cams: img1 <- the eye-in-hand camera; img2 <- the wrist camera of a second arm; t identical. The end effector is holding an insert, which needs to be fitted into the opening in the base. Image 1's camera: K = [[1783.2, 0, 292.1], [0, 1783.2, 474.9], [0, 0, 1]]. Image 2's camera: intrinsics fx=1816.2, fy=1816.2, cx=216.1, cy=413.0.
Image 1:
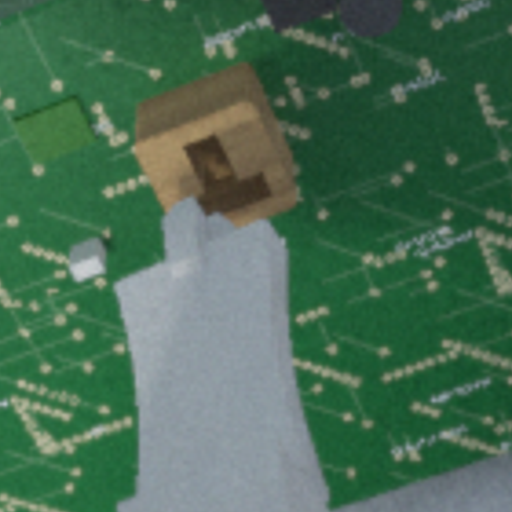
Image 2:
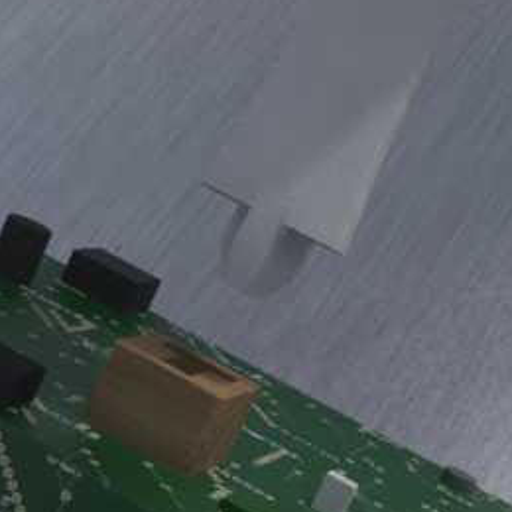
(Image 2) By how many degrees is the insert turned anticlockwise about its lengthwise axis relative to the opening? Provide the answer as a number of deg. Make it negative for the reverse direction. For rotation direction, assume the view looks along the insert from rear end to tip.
3.6
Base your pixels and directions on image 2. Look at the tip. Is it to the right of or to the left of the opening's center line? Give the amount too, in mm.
right, 1.2 mm
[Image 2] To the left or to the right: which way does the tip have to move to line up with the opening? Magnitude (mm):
left, 1.2 mm
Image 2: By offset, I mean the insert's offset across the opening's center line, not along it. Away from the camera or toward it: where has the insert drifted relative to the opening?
Toward it
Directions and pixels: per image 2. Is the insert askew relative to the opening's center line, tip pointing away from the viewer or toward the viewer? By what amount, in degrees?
toward, 10.3 degrees
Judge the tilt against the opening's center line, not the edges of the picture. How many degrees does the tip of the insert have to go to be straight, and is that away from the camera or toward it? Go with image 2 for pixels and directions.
10.3°, away from the camera
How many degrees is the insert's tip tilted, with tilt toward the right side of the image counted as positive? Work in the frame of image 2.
-2.5°
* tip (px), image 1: [194, 215]
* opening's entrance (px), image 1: [216, 175]
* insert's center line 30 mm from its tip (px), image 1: [220, 427]
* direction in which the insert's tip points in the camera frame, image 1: [-0.12, -0.74, 0.66]
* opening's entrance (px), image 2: [190, 364]
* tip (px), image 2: [236, 289]
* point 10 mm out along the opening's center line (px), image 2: [227, 282]
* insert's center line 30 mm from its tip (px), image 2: [367, 35]
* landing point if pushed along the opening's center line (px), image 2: [197, 373]
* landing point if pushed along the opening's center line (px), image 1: [194, 167]
